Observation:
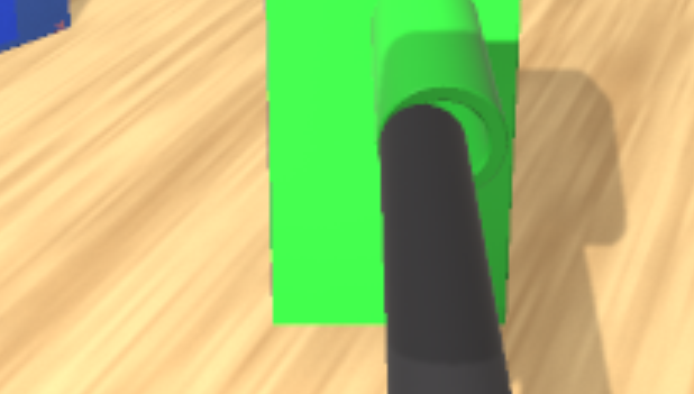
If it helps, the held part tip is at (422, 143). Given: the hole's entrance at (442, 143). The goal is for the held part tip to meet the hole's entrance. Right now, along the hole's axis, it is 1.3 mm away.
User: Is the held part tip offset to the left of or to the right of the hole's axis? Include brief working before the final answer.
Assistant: Tip at (422, 143), hole at (442, 143)
Gap along the axis ≈ 1.3 mm
Pushed straight in, it lands at (422, 139)
Its miss has a component of 19.5 px to the left
Scale that way ≈ 6.71 px/mm
Offset = 19.5 / 6.71 = 2.9 mm
Final answer: left

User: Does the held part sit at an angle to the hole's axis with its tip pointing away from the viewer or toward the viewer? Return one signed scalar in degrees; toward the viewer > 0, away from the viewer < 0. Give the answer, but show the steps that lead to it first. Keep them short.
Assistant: If it were straight, the held part would be seen about 31° from end-on
It's seen about 29° from end-on
Its tail end leans 31 - 29 = 2° toward the viewer, so its tip points away from the viewer
Final answer: -2

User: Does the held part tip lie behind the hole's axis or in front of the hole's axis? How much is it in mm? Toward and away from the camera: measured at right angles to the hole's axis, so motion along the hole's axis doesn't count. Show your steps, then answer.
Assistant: Tip at (422, 143), hole at (442, 143)
Gap along the axis ≈ 1.3 mm
Pushed straight in, it lands at (422, 139)
Its miss has a component of 6.9 px toward the viewer
Scale that way ≈ 5.92 px/mm
Offset = 6.9 / 5.92 = 1.2 mm
Final answer: 1.2 mm in front

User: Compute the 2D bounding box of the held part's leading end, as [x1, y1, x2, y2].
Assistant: [379, 104, 466, 182]

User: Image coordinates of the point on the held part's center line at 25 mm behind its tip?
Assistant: (433, 241)

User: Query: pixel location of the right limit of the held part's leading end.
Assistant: (466, 138)

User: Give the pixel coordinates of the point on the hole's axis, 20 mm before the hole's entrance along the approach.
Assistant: (454, 223)

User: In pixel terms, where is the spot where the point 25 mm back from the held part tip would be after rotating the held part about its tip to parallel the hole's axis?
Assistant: (435, 247)
